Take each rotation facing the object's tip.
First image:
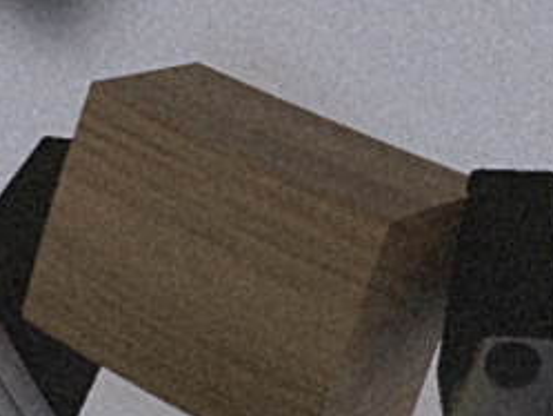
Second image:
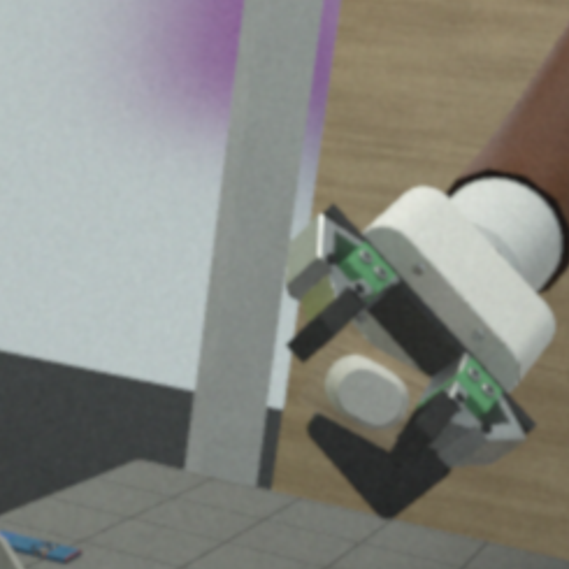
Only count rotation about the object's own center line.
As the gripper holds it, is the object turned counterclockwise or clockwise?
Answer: Counterclockwise
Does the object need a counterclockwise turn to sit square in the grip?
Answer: No
